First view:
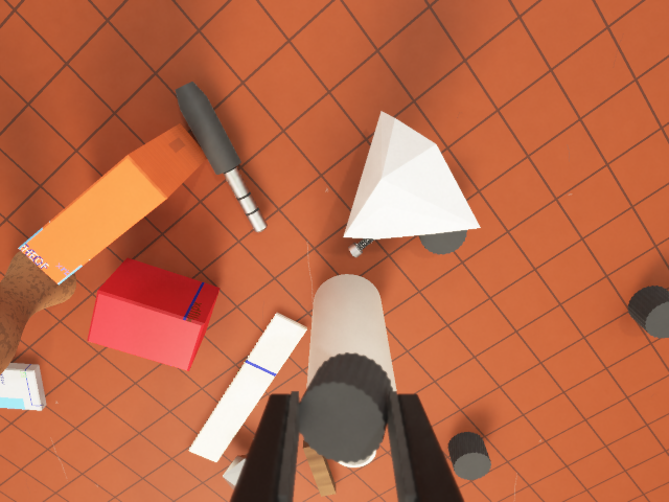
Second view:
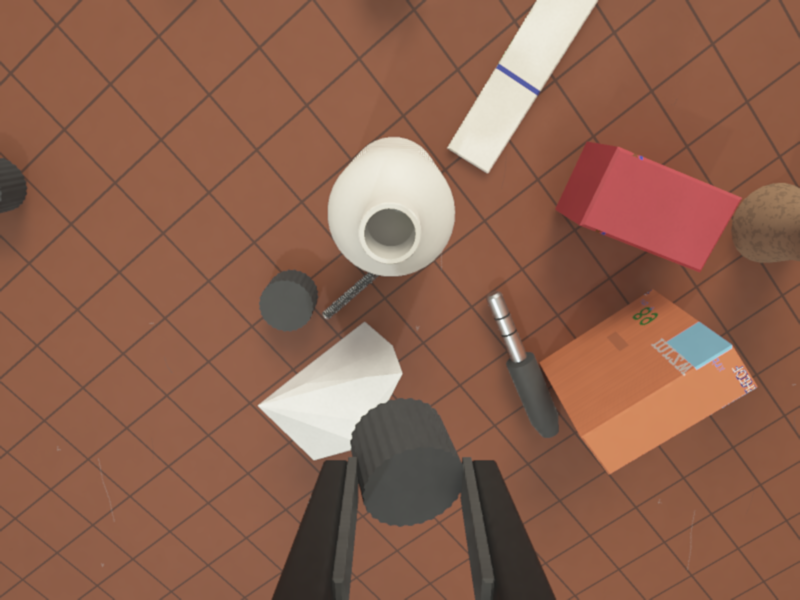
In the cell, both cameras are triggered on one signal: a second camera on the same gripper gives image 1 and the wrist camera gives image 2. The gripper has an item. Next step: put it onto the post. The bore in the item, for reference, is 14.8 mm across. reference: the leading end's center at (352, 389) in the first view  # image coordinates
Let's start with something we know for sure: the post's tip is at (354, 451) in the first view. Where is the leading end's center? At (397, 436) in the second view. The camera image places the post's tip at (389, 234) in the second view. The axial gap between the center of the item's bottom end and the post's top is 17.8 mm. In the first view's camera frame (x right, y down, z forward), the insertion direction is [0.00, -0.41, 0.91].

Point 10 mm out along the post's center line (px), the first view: (355, 478)
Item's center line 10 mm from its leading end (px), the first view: (344, 411)
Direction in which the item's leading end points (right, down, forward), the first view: [0.23, -0.24, 0.94]
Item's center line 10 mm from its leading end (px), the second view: (408, 470)
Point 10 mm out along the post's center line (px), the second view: (389, 244)
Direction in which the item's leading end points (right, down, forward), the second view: [-0.23, -0.45, 0.86]
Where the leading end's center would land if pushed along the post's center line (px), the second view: (397, 396)
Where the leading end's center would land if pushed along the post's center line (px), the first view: (350, 347)
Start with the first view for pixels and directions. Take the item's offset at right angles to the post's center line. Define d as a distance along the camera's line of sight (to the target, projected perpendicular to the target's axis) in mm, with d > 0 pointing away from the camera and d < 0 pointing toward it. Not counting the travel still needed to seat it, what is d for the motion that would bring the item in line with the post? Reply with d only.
39
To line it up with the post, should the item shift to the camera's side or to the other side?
the other side
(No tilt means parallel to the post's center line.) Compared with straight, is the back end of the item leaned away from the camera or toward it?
Toward the camera
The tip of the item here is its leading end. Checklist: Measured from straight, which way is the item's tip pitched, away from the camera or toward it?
The tip is pitched 11° away from the camera.
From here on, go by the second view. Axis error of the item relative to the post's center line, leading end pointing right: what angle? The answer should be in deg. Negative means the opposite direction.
-14
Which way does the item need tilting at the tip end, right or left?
Right
